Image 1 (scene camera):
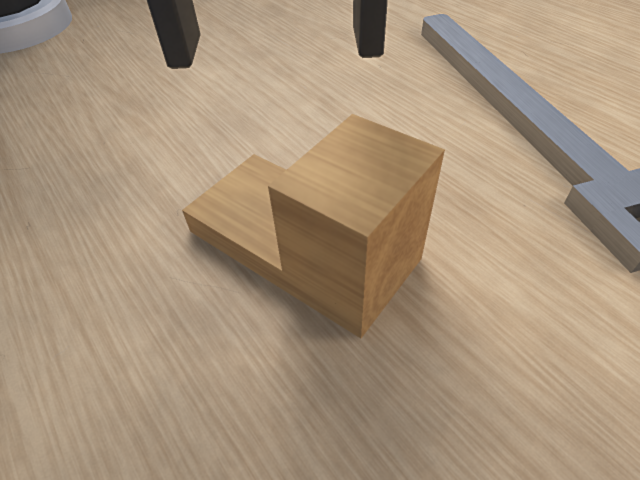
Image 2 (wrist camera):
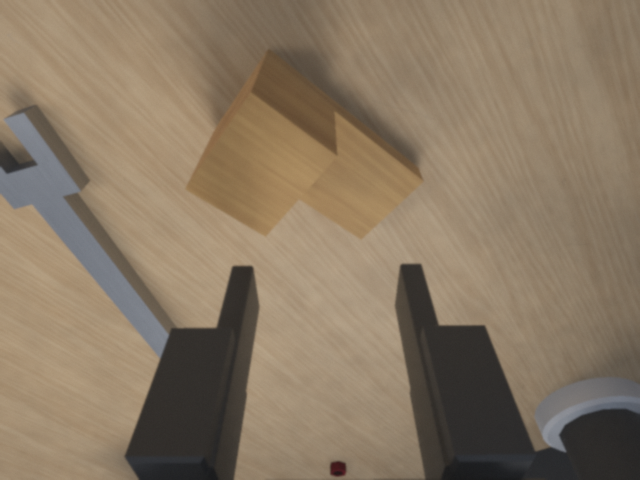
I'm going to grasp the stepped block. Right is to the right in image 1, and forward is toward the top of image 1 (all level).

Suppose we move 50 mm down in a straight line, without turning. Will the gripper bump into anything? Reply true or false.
true
